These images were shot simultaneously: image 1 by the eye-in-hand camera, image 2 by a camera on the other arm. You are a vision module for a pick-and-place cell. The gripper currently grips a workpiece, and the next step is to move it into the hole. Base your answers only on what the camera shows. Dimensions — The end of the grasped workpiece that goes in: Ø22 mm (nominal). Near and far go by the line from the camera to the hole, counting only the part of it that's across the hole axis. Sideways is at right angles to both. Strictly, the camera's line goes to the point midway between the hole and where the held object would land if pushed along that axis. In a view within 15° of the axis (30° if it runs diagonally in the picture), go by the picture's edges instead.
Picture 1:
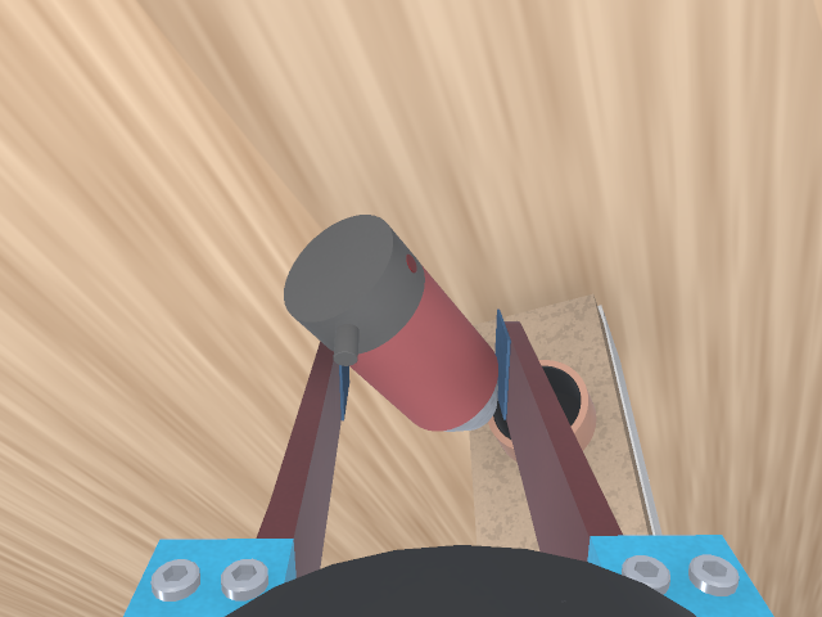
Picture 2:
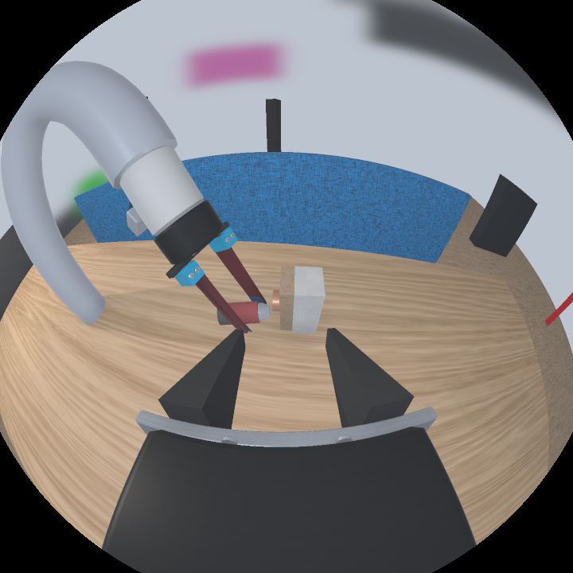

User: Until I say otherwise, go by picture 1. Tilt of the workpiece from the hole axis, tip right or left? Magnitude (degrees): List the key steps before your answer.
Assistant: Tip at [473, 406]
50 mm back along its center line: [369, 299]
If it were straight, that would be at [396, 290]
The difference has a component of 29.0 px left
At about 4.68 px/mm, that's 29.0 / 4.68 = 6.2 mm
Its rear end leans asin(6.2 / 50) = 7° that way, so its tip points right
So: Right, 7°

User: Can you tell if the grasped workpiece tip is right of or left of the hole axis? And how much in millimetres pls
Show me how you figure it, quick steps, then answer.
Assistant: Tip at [473, 406], hole at [535, 403]
Gap along the axis ≈ 3.2 mm
Pushed straight in, it lands at [477, 412]
Its miss has a component of 54.6 px left
Scale that way ≈ 3.84 px/mm
Offset = 54.6 / 3.84 = 14.2 mm
So: Left, 14.2 mm

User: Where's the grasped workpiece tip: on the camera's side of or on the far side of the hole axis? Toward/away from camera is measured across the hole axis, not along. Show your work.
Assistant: Picture 1: tip at [473, 406], hole at [535, 403]
Picture 2: tip at [269, 311], hole at [273, 300]
Let g be the gap along the axis, d the offset away from picture 1's camera, and s the offset to the right in picture 1
s ≈ -14.2 mm
In picture 1 it looks 6.6 mm out along the axis: 0.55 g + 0.83 d + 0.06 s = 6.6
In picture 2 it looks 3.9 mm out along the axis: 1.0 g - 0.05 d - 0.07 s = 3.9
Solving: g = 3.2 mm, d = 6.8 mm
So: Far side

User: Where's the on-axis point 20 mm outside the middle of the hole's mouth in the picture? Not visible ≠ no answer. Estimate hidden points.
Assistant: [513, 361]

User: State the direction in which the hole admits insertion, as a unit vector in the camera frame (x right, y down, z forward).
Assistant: [0.39, 0.60, 0.70]

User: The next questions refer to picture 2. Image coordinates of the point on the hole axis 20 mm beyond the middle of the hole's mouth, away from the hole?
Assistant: [257, 299]

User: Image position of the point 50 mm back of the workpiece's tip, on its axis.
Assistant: [229, 313]

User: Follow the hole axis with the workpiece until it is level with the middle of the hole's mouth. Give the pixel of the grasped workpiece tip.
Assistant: [272, 311]
